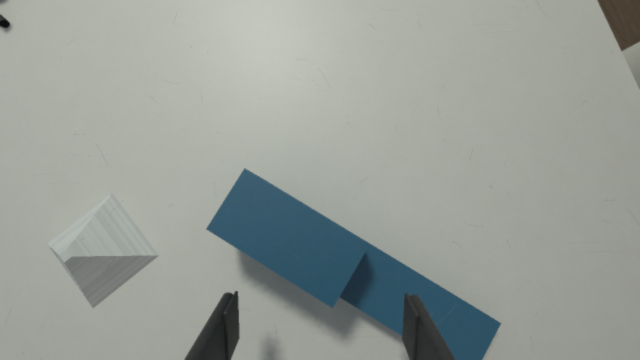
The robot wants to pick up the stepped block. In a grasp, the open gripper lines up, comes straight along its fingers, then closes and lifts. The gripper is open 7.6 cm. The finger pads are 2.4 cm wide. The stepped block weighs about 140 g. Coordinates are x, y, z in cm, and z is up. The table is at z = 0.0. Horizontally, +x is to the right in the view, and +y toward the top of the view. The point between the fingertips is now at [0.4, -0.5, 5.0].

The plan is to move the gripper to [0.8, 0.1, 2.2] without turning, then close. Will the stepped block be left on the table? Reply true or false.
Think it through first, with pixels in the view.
Open fingertips: [259, 285] and [396, 287]
Their height above the table: 2.2 cm
Way in: clear.
The fingers overlap it by 2.3 cm from their tips.
They meet a corner or a slope.
That's too steep for friction to hold.
Answer: true

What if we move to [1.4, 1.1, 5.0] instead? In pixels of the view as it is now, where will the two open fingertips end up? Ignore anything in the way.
[260, 278] and [422, 280]
